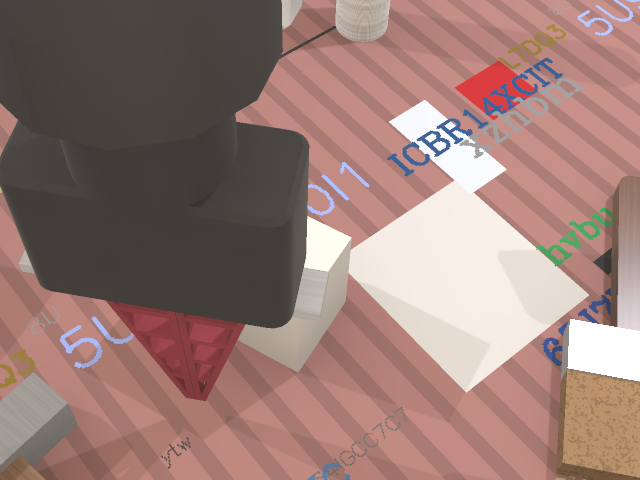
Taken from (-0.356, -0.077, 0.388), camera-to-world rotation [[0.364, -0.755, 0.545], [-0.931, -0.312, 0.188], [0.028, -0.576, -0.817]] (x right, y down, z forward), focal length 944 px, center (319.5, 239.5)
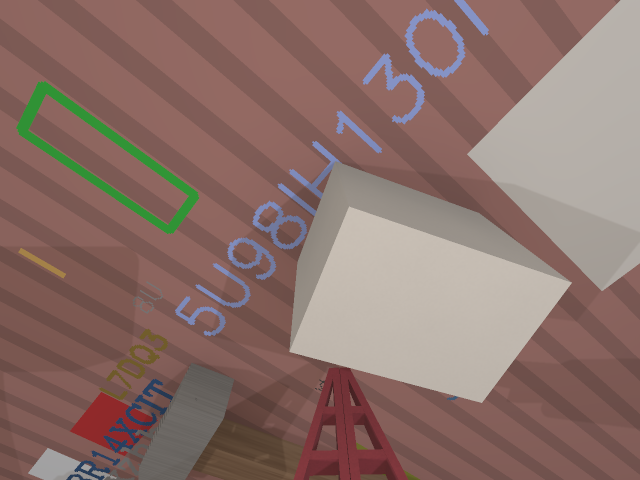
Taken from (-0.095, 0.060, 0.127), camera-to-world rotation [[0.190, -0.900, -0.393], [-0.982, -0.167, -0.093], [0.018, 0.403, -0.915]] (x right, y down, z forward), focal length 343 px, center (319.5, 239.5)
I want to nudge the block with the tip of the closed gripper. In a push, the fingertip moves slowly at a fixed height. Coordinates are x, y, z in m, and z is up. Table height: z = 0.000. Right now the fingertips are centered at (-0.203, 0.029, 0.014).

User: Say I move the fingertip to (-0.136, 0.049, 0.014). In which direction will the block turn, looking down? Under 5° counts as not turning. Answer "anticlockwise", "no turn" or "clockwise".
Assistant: clockwise
